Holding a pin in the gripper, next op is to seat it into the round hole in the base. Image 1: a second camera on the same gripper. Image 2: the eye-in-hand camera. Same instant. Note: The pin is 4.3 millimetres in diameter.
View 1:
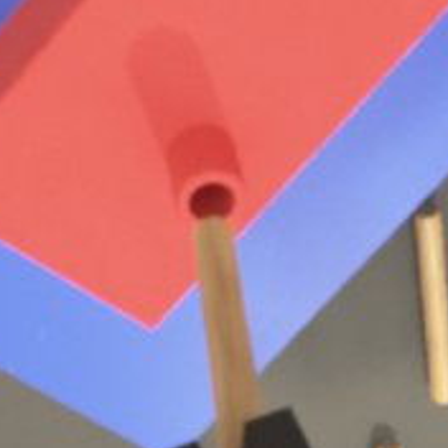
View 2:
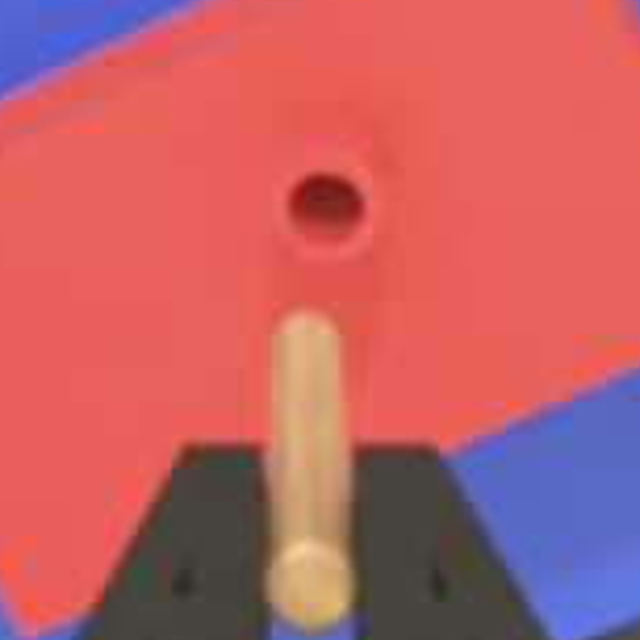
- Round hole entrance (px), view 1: (211,202)
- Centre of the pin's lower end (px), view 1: (212,230)
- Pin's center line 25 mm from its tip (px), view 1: (241,425)
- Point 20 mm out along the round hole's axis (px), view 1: (236,313)
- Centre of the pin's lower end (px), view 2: (307,344)
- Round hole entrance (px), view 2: (325,208)
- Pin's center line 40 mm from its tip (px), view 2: (310,585)
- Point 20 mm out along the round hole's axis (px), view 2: (304,327)
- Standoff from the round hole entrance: 12 mm
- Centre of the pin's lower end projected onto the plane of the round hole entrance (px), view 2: (319,272)
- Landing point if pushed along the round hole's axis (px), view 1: (199,169)
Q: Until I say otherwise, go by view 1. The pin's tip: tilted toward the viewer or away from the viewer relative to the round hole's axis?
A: Toward
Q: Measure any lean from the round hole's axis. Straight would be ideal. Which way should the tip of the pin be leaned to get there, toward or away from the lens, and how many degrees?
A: Away from the lens, 9°
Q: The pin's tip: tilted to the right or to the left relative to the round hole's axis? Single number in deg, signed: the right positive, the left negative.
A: +3
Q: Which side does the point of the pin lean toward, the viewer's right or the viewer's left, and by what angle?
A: The viewer's right, 3°
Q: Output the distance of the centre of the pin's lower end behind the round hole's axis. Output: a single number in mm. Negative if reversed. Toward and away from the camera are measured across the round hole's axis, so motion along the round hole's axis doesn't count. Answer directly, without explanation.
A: -5
